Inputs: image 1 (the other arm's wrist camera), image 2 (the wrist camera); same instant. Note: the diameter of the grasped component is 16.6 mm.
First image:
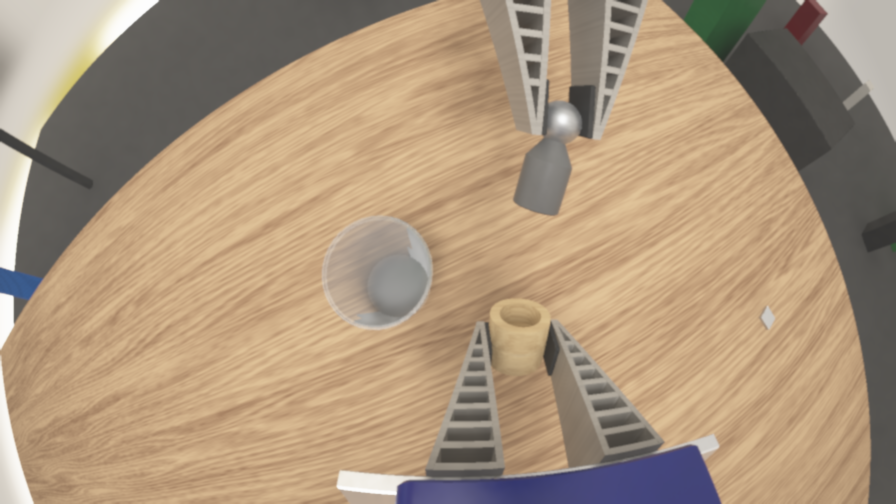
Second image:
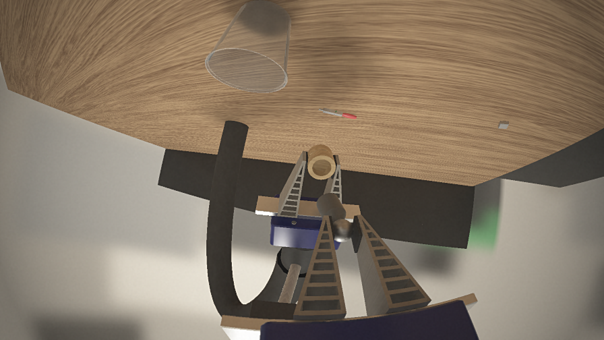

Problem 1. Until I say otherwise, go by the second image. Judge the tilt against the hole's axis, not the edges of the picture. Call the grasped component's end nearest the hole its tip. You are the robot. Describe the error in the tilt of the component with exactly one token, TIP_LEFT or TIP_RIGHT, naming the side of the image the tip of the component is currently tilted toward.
TIP_LEFT
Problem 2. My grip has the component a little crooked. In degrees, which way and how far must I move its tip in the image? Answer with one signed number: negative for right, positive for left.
-12°
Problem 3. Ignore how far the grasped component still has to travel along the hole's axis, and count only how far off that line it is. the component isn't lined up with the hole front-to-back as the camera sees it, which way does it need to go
forward, toward the camera
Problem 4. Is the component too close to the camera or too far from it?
Too far
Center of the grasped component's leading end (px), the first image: (535, 207)
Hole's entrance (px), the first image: (520, 314)
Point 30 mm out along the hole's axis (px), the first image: (529, 246)
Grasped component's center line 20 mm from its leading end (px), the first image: (551, 151)
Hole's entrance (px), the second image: (321, 167)
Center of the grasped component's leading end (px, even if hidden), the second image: (327, 201)
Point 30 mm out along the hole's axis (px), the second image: (325, 187)
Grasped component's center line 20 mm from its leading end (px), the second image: (336, 220)
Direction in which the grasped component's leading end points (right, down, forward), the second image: [-0.23, -0.50, 0.83]
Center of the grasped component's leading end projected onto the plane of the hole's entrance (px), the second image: (321, 169)
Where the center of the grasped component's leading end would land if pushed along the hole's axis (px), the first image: (522, 317)
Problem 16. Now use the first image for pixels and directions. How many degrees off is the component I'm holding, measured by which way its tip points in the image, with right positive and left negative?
-11°
